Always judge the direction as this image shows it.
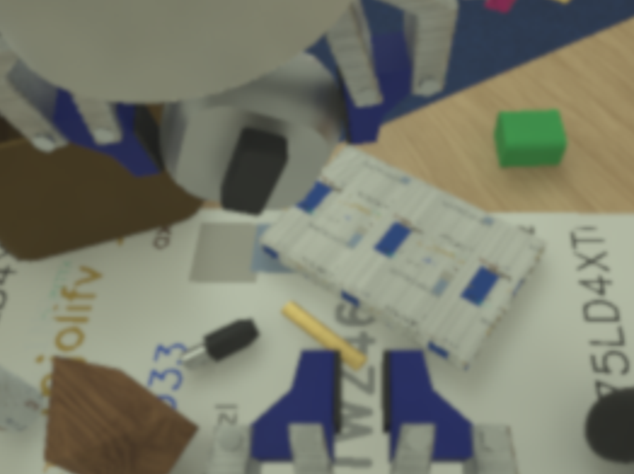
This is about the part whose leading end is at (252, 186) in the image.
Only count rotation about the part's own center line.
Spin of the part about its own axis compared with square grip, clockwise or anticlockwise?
clockwise
